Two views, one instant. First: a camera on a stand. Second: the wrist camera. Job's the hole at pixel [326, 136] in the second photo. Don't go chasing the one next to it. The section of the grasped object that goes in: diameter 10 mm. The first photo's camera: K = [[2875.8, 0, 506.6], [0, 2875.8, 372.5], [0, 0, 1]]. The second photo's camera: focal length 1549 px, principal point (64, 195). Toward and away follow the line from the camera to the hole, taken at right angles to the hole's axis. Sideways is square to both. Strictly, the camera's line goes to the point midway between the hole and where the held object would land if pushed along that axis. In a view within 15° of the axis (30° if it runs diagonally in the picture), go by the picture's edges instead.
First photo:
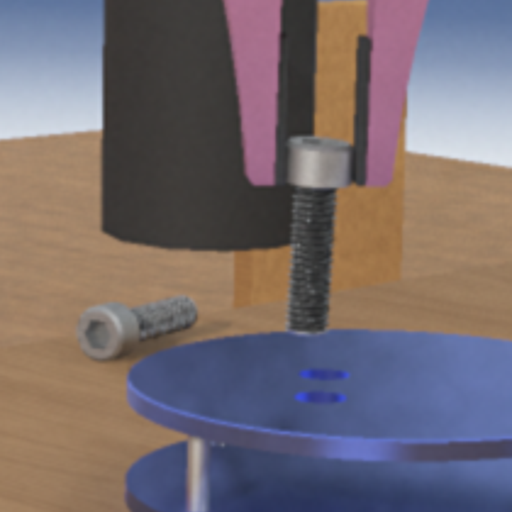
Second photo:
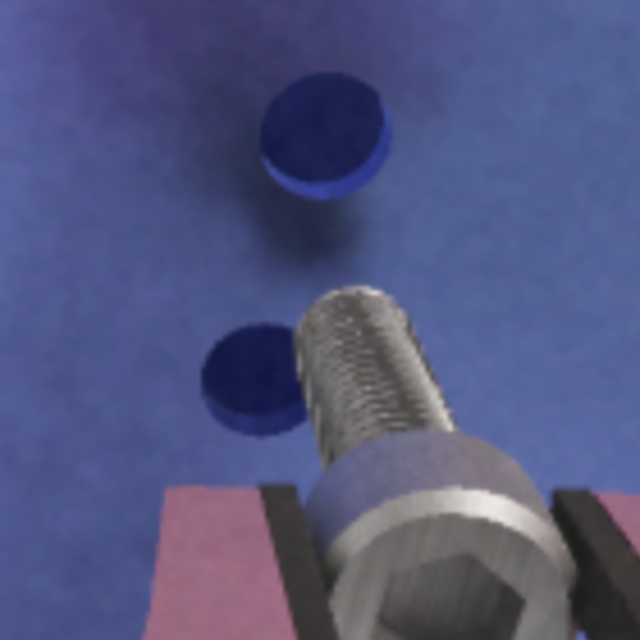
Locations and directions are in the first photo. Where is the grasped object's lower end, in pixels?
(306, 331)

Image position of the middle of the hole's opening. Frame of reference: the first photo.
(320, 397)

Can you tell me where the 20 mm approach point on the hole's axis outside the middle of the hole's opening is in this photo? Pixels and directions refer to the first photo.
(323, 307)

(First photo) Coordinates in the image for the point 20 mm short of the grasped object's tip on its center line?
(312, 243)

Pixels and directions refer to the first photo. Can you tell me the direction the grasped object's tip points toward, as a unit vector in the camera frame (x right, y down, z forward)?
[-0.08, 0.97, 0.22]

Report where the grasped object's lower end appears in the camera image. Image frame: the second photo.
(353, 339)

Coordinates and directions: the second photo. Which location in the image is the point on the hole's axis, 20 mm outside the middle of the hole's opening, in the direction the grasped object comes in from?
(364, 208)

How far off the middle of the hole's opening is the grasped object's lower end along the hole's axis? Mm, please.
11.9 mm

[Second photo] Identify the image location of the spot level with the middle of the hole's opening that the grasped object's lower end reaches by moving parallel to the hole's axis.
(331, 287)

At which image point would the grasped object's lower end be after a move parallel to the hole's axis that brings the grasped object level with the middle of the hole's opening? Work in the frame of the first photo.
(305, 383)

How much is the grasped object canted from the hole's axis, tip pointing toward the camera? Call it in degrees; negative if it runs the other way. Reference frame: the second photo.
-2

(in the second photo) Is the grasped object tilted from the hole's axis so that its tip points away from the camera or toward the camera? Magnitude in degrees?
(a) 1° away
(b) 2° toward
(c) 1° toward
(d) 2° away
d

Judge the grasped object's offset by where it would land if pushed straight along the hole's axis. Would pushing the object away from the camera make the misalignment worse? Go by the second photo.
Yes

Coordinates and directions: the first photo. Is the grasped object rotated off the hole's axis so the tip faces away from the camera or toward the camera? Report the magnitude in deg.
1° away
